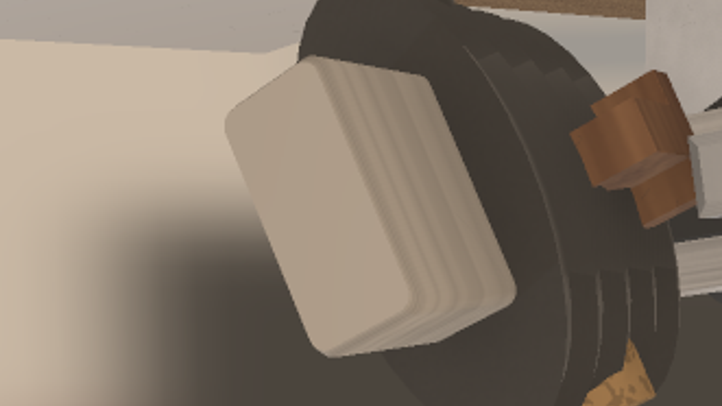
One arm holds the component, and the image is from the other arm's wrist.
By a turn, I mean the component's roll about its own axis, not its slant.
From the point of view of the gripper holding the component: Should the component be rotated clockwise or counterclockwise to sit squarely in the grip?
Counterclockwise
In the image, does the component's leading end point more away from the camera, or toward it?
Toward
